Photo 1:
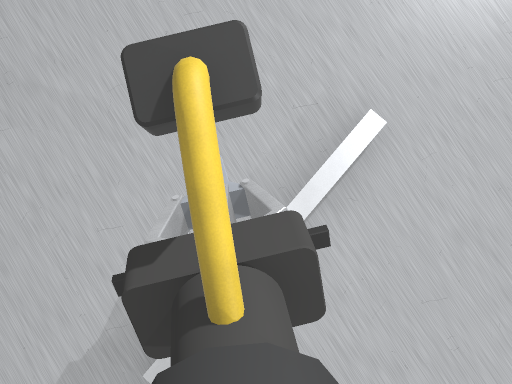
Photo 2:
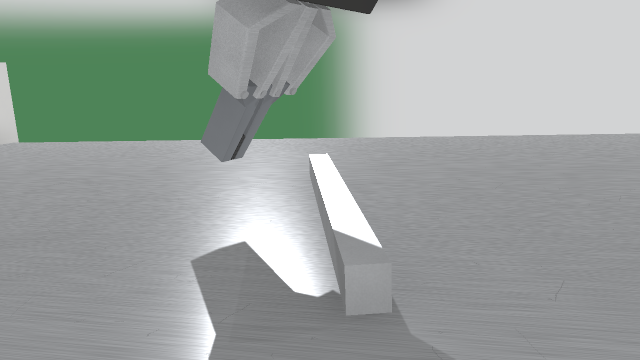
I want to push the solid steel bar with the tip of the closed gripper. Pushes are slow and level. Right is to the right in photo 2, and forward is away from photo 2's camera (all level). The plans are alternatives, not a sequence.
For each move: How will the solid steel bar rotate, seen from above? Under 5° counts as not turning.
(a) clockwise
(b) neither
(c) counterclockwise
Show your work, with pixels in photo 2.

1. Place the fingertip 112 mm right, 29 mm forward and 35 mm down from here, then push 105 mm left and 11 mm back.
Center of mass: [332, 200]
Path: [399, 188] to [242, 198]
Looking along the push, its line passes 33 mm right of the center of mass.
Pushing on the right turns it counterclockwise.
Answer: c

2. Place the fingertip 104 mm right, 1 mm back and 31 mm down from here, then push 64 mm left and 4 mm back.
Center of mass: [332, 200]
Path: [394, 192] to [289, 198]
Looking along the push, its line passes 5 mm right of the center of mass.
Pushing on the right turns it counterclockwise.
Answer: c

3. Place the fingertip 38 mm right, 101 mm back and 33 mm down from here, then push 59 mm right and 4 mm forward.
Center of mass: [332, 200]
Path: [272, 256] to [410, 248]
Looking along the push, its line passes 90 mm right of the center of mass.
Pushing on the right turns it counterclockwise.
Answer: c

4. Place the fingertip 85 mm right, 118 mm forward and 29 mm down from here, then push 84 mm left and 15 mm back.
Center of mass: [332, 200]
Path: [351, 160] to [251, 167]
Looking along the push, its line passes 122 mm right of the center of mass.
Pushing on the right turns it counterclockwise.
Answer: c

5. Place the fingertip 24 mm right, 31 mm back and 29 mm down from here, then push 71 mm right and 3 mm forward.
Center of mass: [332, 200]
Path: [258, 206] to [385, 200]
Looking along the push, its line passes 19 mm right of the center of mass.
Pushing on the right turns it counterclockwise.
Answer: c

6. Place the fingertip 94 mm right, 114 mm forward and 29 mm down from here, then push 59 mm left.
Center of mass: [332, 200]
Path: [361, 160] to [292, 163]
Looking along the push, its line passes 123 mm right of the center of mass.
Pushing on the right turns it counterclockwise.
Answer: c
